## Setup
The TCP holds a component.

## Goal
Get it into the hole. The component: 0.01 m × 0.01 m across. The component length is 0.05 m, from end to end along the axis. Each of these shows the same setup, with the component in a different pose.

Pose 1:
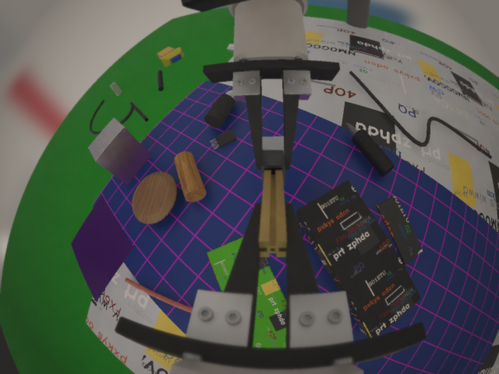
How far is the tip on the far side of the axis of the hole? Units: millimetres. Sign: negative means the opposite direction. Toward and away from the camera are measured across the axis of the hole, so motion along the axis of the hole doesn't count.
0
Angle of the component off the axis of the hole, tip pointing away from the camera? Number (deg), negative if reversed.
0.0
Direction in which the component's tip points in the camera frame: [0.09, -0.56, 0.82]

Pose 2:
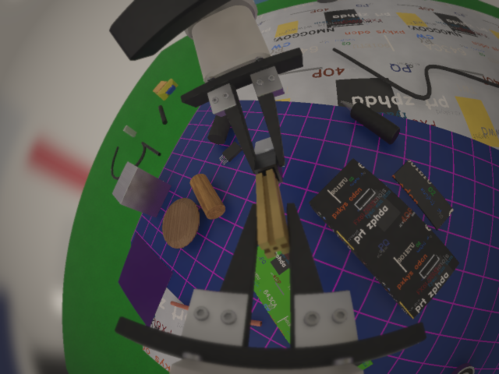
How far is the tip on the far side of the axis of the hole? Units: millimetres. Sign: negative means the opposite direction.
-1
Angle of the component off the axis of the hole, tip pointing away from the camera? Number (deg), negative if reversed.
1.8
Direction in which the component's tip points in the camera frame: [0.00, -0.54, 0.84]
